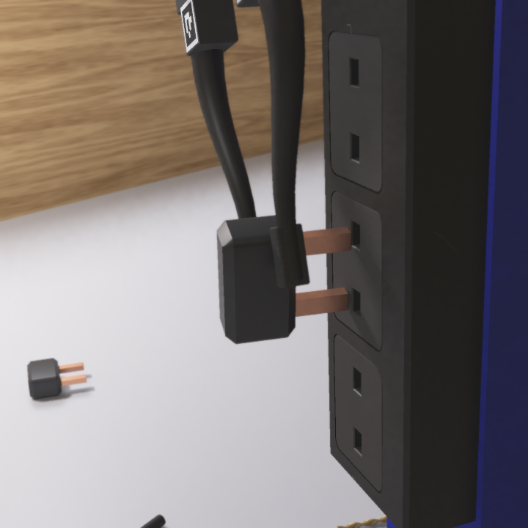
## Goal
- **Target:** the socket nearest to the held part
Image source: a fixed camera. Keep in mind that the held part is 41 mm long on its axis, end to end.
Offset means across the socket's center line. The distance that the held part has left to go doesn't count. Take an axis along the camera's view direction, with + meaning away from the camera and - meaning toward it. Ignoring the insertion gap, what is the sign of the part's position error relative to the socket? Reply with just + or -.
+

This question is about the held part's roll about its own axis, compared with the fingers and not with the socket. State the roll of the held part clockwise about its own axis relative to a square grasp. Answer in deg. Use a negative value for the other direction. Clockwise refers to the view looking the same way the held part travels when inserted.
+30

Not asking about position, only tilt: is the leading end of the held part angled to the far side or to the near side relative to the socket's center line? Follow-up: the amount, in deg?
Near side, 9°

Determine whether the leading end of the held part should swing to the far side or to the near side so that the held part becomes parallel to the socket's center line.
Far side

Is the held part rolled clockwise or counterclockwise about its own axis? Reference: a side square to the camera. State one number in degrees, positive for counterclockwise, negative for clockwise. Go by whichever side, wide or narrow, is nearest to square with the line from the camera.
-32

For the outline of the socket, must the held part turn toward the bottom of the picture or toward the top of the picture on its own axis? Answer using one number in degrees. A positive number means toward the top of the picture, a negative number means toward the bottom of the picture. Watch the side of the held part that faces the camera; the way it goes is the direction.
+12

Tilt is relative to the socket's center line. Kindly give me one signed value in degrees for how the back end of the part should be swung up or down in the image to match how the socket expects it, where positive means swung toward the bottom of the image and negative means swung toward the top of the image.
+3°
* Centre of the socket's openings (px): (355, 269)
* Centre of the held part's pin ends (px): (348, 269)
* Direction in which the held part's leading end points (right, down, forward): [0.98, -0.11, 0.18]

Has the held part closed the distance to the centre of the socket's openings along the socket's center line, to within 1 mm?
Yes
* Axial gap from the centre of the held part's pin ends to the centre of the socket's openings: 1 mm
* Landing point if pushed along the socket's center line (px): (351, 268)
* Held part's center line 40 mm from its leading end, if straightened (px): (227, 289)
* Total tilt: 9°
